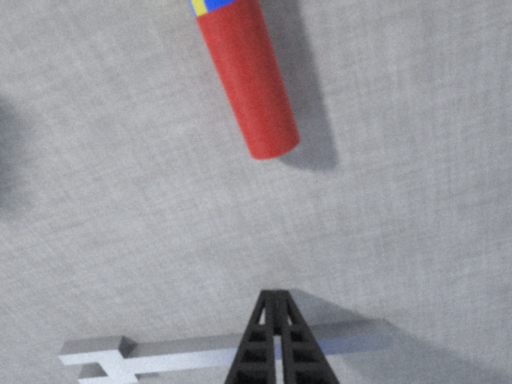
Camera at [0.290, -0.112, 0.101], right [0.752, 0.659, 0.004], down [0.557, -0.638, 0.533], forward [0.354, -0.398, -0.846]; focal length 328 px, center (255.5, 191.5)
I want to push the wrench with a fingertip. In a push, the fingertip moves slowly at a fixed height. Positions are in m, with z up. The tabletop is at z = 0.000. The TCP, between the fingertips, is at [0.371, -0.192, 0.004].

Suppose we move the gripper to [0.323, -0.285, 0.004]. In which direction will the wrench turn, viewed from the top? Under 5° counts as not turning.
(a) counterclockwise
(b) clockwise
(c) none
c

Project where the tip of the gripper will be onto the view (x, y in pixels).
[74, 347]
